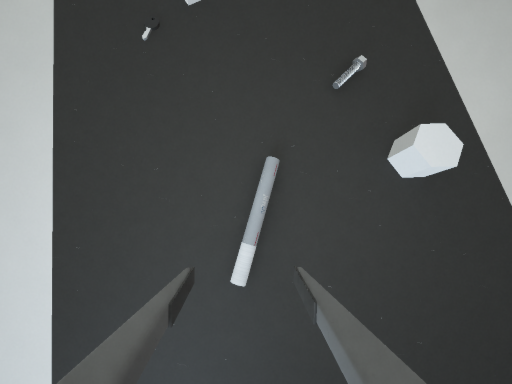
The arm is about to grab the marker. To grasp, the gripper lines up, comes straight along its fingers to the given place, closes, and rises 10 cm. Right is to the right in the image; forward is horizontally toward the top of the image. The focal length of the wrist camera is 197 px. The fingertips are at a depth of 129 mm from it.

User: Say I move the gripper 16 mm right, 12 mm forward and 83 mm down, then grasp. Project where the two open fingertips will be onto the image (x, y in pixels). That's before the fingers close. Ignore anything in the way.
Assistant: [229, 247] and [289, 247]

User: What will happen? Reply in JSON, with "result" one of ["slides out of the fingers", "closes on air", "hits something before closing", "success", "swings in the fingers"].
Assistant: {"result": "success"}

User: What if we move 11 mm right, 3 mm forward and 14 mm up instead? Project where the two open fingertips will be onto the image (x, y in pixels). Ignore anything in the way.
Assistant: [208, 273] and [317, 272]

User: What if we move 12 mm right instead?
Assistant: [213, 274] and [311, 274]
